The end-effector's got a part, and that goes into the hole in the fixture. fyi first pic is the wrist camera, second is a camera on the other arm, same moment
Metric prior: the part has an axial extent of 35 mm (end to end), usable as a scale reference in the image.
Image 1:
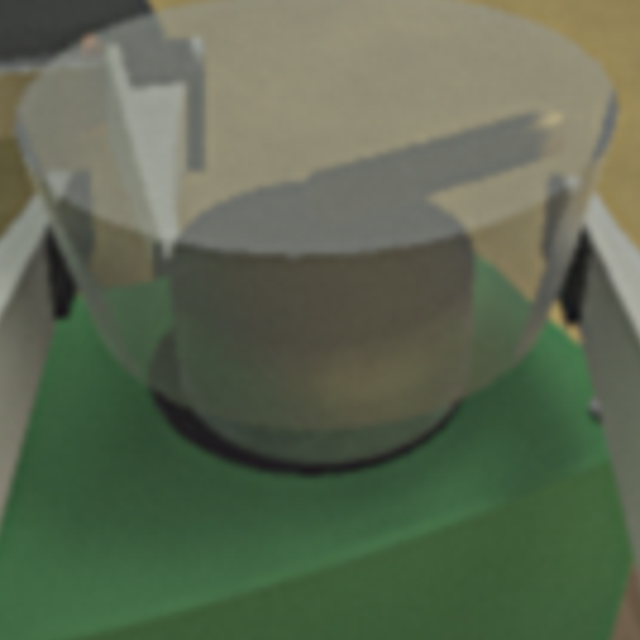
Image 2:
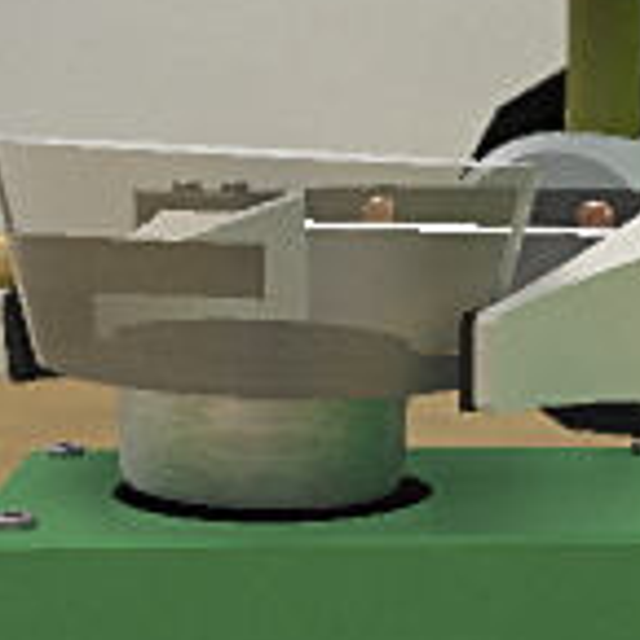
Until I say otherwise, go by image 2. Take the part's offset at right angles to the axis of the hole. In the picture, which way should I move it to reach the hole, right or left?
right
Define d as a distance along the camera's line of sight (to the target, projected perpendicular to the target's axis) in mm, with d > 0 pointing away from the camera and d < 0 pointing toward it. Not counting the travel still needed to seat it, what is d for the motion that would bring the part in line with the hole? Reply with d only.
-2.1
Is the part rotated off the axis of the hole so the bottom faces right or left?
left
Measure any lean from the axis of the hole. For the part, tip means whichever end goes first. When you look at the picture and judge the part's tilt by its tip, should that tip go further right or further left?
The tip should go further right.
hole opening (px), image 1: (307, 368)
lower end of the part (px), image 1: (325, 371)
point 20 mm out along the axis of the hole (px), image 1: (308, 219)
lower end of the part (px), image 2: (263, 479)
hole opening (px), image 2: (274, 489)
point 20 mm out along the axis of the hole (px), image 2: (269, 304)
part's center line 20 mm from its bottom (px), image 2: (264, 296)
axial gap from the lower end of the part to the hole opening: 0.8 mm
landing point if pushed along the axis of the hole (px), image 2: (263, 485)
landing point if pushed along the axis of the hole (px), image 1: (324, 376)
